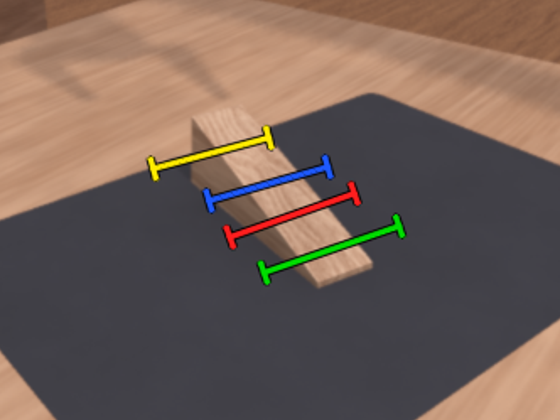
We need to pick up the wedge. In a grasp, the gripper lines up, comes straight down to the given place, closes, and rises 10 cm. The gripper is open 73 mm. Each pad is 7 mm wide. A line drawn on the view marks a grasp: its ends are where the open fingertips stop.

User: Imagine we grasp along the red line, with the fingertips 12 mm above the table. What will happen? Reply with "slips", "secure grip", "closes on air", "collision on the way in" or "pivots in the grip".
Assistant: secure grip
